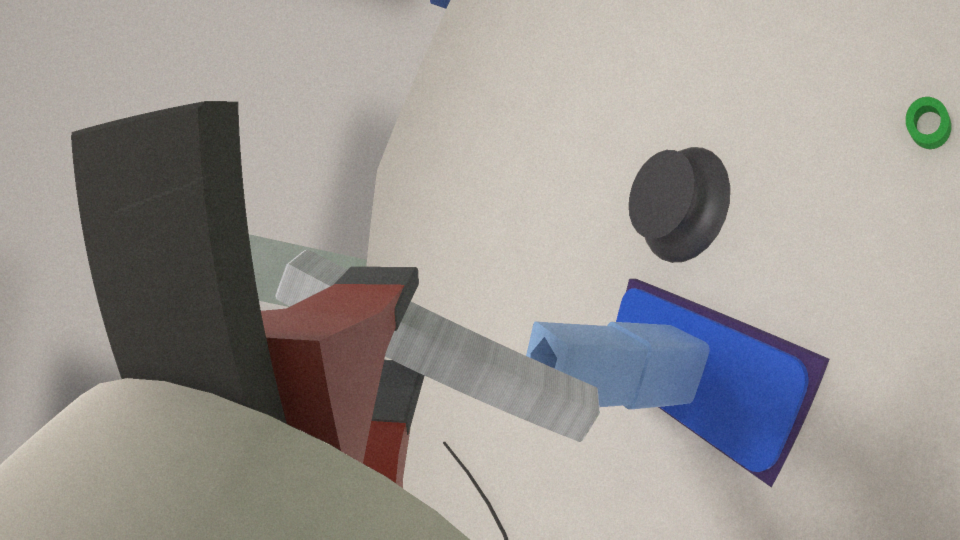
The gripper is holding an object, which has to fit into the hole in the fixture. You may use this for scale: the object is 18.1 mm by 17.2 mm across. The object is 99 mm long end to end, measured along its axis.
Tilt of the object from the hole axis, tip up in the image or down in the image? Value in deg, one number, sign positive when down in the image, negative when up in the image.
23

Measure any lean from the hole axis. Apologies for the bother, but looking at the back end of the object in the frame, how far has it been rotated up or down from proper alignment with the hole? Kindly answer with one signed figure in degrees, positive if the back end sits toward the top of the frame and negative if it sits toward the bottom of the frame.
+23°

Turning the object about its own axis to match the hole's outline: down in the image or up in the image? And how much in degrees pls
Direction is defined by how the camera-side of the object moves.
Up, 2 degrees

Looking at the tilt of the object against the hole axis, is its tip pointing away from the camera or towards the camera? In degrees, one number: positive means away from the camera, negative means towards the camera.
-13

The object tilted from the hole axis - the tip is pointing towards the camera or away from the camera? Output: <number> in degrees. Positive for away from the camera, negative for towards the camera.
-13

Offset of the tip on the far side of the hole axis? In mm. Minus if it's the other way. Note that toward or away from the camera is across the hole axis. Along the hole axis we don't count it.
-41
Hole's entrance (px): x=542, y=364
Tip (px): x=587, y=416
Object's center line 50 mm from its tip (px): x=437, y=350
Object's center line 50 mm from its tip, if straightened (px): x=428, y=421
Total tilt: 27 degrees
